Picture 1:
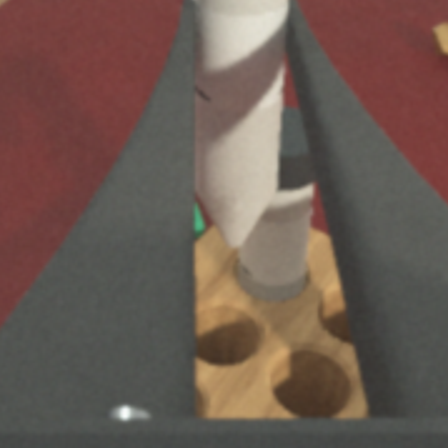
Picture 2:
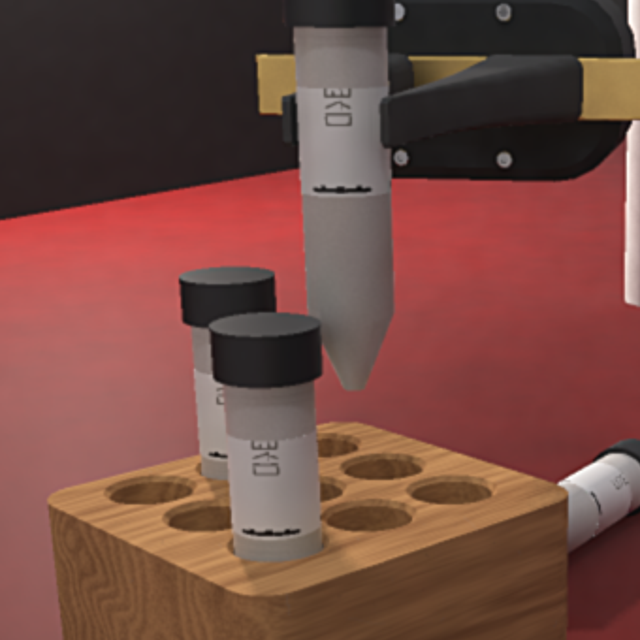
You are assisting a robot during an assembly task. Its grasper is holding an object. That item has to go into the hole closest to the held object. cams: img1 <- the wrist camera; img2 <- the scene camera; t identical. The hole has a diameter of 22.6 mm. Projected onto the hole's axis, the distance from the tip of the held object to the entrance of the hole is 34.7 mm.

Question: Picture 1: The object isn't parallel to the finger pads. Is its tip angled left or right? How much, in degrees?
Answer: 0°

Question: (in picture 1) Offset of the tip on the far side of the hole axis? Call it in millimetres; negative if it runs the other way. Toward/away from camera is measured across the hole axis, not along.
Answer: 1
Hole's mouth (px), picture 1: [222, 331]
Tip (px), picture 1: [233, 240]
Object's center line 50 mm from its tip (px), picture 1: [238, 86]
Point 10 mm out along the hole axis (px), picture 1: [223, 306]
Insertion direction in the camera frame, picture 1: [0.00, 0.89, 0.45]
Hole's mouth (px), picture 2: [369, 514]
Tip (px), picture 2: [354, 388]
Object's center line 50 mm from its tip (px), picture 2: [346, 190]
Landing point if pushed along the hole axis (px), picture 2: [359, 515]
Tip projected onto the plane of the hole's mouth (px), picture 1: [230, 328]
